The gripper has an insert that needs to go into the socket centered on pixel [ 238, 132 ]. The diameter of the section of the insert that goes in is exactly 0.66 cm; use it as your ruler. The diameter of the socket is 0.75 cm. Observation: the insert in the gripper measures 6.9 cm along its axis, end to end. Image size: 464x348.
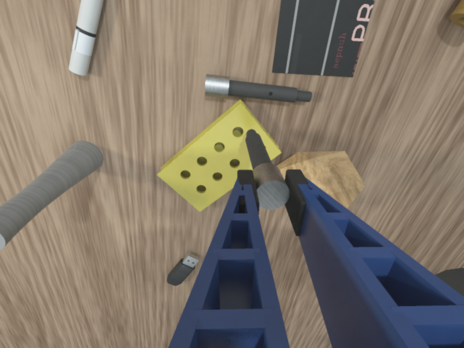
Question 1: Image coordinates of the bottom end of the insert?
(251, 133)
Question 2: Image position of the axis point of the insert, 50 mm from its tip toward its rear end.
(264, 171)
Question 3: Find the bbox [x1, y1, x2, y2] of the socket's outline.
[232, 126, 243, 137]
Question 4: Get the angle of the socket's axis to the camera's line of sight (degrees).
19.3 deg
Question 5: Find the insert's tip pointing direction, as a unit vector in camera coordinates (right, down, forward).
[-0.04, -0.49, 0.87]
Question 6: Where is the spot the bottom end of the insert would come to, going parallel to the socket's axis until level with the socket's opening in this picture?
(249, 127)
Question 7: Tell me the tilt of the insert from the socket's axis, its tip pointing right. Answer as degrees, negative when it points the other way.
-1.3
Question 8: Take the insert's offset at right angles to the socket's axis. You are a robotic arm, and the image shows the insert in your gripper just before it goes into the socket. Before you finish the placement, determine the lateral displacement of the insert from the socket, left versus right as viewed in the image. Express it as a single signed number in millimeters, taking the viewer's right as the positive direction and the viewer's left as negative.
+8 mm
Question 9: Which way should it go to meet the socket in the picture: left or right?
Left
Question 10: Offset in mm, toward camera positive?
1 mm
